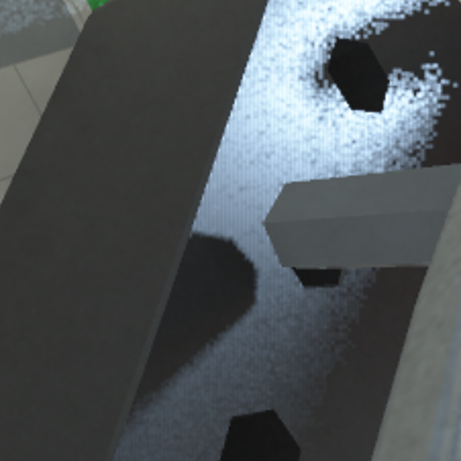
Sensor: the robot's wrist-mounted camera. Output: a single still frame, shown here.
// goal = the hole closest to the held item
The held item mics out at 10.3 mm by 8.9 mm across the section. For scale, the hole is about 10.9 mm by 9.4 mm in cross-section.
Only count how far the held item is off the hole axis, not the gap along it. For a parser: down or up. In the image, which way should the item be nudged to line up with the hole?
down
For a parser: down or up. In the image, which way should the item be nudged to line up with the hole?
down
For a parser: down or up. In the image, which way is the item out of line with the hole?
up
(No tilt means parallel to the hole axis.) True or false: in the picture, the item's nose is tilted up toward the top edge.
True
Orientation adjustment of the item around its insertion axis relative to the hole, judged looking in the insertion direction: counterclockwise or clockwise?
counterclockwise
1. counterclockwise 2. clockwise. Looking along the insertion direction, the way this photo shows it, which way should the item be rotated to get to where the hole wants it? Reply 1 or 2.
1
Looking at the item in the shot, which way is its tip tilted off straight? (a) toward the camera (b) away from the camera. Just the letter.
b
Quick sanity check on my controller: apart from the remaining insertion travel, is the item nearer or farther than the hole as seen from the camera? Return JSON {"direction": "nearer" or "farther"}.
{"direction": "nearer"}
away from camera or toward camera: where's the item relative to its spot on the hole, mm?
toward camera, 6.3 mm
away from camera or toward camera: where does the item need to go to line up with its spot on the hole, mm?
away from camera, 6.3 mm
